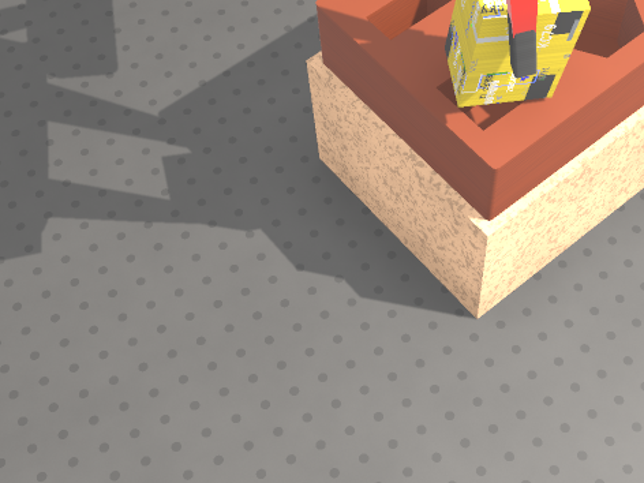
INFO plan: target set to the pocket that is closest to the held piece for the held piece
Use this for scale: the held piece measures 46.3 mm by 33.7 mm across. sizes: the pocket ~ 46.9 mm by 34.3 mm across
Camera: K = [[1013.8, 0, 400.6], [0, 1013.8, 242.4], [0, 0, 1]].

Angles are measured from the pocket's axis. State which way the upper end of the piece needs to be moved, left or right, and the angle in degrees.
Left, 7 degrees
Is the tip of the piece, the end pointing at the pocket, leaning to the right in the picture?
No
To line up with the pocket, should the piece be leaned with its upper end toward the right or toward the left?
Its upper end should be leaned toward the left.
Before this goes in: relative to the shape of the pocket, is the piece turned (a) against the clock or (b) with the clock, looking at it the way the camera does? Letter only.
b
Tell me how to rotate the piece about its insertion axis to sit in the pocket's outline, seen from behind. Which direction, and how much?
Counterclockwise, 30 degrees
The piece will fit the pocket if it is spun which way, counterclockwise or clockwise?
counterclockwise
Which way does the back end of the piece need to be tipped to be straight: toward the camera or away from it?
The back end needs to be tipped away from the camera.
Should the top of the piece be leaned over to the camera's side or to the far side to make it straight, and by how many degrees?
To the far side, 6 degrees.
